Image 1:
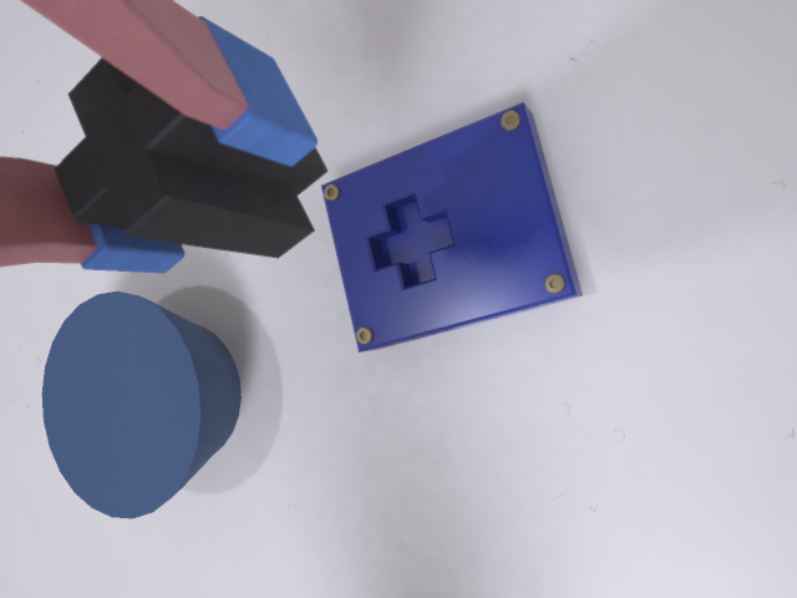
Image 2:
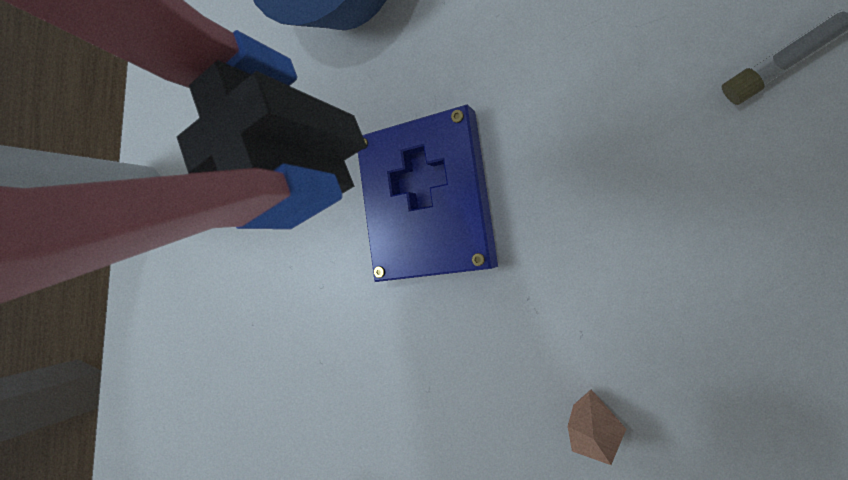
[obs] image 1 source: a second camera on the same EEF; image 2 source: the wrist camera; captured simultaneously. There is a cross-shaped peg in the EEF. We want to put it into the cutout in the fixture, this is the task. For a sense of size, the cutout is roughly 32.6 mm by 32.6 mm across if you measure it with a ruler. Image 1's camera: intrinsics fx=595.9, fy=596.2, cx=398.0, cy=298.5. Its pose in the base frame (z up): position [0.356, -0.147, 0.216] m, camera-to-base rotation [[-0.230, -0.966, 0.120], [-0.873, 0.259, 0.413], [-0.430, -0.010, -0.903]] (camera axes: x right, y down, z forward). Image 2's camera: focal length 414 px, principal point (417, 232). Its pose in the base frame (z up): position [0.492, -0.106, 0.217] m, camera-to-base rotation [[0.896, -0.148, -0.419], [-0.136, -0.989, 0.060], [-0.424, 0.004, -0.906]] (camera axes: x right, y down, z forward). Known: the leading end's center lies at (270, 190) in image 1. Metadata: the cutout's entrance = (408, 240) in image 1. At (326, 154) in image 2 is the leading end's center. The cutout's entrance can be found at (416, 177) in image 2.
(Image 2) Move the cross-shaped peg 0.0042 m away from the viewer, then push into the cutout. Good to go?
No. Roll the cross-shaped peg 16 deg clockwise, as seen from its rear end. Then make that move, and guide it straight in.
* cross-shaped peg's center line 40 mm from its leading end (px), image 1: (136, 148)
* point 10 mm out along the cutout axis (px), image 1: (396, 237)
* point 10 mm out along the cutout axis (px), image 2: (408, 175)
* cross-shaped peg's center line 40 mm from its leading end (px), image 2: (234, 129)
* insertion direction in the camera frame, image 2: [0.42, 0.00, 0.91]
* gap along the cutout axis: 0.0833 m
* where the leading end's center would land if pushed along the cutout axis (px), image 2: (423, 180)
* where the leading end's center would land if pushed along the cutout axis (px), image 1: (410, 229)
